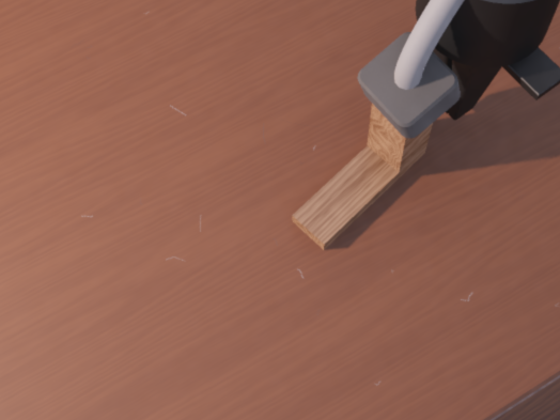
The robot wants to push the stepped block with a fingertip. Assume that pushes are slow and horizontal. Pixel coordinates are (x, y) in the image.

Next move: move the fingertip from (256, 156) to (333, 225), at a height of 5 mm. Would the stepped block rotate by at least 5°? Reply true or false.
true
